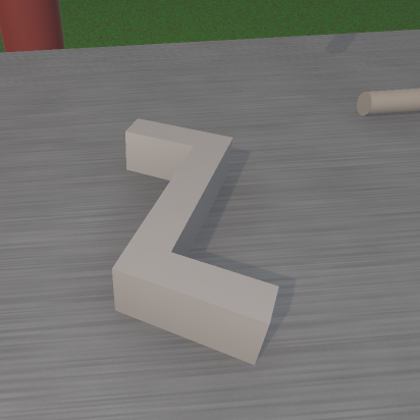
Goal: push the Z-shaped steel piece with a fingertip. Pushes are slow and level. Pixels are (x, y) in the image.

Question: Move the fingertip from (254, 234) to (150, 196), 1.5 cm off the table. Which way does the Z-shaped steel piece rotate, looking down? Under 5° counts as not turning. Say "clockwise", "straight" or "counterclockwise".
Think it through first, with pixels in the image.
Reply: In the image, it goes mostly left.
The center of mass is at (182, 212).
The push's line passes through the center of mass.
Pushing left, through the center of mass, slides it with almost no turn.
Answer: straight
